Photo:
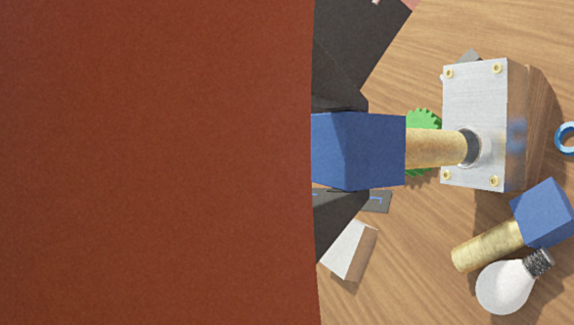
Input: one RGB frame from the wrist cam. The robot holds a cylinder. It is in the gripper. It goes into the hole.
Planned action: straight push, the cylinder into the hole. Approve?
Yes. It's lined up and straight, so guide it straight in.
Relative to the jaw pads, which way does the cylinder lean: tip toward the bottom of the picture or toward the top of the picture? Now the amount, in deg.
0.0°
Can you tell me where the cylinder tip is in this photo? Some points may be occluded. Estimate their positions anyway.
[453, 148]
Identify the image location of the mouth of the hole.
[463, 147]
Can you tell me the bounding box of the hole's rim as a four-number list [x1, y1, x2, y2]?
[450, 129, 478, 165]
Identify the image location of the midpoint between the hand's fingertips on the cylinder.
[359, 149]
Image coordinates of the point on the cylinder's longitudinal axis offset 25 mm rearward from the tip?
[420, 148]
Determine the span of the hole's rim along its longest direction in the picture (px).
36 px
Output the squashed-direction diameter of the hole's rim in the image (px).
28 px
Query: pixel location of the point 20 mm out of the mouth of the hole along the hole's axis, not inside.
[440, 147]
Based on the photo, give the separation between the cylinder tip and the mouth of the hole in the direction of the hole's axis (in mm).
9.6 mm
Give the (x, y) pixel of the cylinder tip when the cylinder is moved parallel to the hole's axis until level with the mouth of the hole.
[463, 148]
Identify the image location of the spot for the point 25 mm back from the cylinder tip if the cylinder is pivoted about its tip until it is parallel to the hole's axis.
[420, 148]
